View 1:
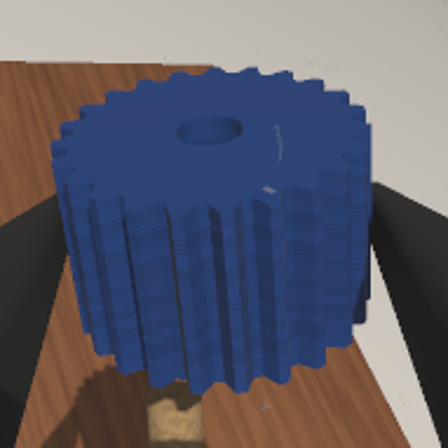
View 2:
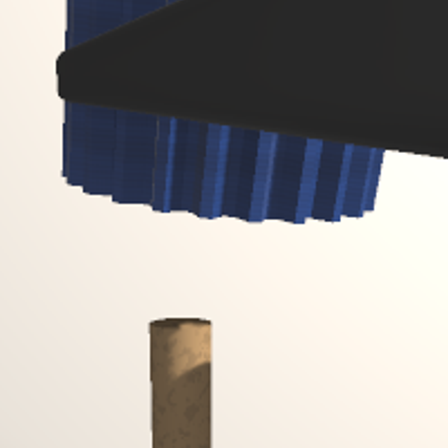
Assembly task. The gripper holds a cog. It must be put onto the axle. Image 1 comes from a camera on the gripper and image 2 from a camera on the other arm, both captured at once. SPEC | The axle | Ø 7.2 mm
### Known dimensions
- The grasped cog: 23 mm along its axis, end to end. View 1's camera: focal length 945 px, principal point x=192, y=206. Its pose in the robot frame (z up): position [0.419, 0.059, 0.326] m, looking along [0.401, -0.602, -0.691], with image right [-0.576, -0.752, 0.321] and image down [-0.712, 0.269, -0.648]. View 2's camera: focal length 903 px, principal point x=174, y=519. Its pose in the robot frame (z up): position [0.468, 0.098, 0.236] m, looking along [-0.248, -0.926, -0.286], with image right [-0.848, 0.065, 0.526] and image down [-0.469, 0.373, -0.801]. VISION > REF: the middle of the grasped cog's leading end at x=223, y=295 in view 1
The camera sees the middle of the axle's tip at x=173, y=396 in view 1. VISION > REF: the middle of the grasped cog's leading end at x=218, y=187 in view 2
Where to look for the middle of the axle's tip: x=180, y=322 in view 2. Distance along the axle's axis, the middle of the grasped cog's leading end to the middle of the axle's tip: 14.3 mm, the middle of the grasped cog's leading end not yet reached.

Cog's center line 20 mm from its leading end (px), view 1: x=211, y=151
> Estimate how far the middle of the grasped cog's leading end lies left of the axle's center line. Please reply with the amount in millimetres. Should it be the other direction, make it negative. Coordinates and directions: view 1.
-7
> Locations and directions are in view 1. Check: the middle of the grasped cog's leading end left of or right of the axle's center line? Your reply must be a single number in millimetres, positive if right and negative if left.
7
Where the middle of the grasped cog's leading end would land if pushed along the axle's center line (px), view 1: x=227, y=395
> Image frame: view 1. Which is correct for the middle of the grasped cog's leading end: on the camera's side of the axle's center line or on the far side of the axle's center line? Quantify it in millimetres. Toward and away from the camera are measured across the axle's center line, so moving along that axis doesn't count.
0 mm
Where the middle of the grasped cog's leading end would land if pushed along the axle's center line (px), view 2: x=217, y=314
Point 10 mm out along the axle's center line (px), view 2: x=179, y=231
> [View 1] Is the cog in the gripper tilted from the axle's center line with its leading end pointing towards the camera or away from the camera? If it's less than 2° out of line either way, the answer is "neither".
Away
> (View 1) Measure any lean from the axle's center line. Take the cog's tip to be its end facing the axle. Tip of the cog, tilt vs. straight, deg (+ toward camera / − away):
-9°
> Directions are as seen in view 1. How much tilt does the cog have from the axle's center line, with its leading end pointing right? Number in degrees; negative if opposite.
3
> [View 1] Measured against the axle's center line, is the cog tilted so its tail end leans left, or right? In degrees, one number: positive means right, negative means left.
-3
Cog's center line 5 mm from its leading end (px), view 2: x=223, y=140
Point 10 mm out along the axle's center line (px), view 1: x=169, y=327
